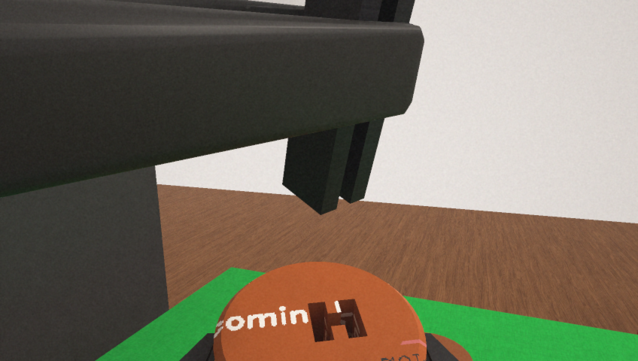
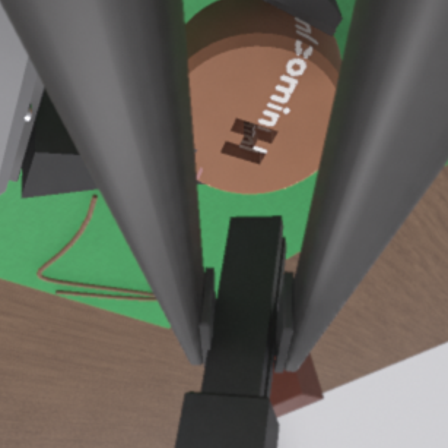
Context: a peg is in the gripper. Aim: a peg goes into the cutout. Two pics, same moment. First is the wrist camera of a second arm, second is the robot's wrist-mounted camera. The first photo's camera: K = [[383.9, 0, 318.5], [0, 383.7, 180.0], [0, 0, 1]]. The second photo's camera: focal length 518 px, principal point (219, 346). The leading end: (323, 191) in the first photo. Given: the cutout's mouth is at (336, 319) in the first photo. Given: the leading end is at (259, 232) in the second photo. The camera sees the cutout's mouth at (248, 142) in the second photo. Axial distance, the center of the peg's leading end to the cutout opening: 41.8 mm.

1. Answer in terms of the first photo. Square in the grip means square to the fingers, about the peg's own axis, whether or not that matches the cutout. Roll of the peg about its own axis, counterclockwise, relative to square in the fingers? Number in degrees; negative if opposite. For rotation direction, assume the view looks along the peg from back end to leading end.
12
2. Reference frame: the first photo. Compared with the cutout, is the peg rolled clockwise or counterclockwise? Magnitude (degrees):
counterclockwise, 32 deg
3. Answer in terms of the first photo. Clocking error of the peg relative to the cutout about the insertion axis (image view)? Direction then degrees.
CCW 32 deg
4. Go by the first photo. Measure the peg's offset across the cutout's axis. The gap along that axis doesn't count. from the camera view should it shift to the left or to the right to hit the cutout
to the right
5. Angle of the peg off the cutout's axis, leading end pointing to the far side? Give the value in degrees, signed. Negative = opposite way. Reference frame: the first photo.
4
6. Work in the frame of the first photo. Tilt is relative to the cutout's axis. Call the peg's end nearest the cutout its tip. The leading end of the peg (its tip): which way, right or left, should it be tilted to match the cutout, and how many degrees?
Right, 8°
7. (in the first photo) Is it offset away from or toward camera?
Toward
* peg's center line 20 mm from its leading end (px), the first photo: (337, 114)
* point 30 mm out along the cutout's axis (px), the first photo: (341, 231)
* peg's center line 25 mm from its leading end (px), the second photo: (248, 309)
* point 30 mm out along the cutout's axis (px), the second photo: (250, 211)
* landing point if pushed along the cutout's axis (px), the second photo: (255, 130)
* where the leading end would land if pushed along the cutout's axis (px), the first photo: (318, 319)
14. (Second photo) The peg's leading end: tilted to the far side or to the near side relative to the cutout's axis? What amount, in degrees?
near side, 4 deg
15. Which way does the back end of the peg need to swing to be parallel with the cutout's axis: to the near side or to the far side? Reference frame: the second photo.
near side
